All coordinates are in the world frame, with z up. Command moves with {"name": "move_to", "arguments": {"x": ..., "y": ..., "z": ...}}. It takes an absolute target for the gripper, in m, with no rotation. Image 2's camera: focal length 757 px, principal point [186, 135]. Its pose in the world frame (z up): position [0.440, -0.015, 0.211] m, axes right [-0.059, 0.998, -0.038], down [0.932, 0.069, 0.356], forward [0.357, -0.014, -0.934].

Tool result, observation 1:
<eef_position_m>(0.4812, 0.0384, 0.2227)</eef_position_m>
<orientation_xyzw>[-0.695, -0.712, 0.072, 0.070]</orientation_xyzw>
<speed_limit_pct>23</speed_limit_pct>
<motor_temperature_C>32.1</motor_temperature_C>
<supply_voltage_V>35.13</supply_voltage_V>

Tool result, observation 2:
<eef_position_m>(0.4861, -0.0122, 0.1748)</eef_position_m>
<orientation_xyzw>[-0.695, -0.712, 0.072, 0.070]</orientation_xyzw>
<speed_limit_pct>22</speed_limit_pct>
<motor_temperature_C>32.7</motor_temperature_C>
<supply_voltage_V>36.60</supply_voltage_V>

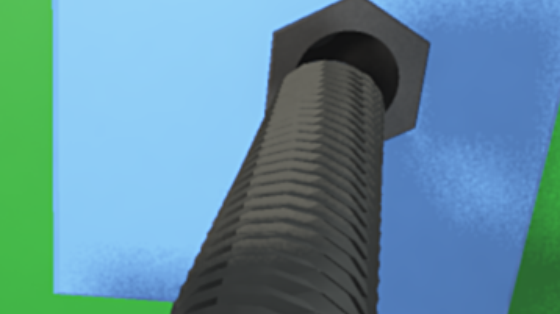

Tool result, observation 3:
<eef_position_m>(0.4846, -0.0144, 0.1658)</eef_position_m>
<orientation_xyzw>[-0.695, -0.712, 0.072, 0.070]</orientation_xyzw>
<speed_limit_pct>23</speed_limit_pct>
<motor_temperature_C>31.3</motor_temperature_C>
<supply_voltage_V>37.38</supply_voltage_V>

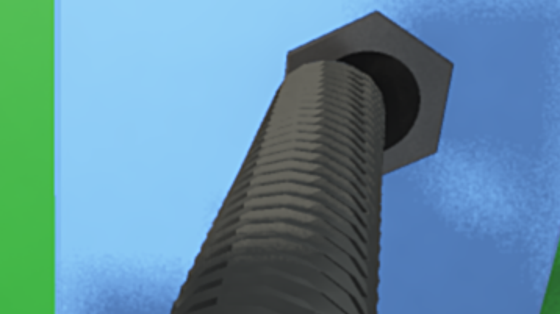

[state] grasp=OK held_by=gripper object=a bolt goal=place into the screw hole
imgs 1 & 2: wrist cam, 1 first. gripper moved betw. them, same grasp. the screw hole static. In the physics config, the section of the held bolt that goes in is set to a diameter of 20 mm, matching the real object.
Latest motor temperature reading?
31.3 C
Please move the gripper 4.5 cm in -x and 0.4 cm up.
{"name": "move_to", "arguments": {"x": 0.4396, "y": -0.0144, "z": 0.1698}}
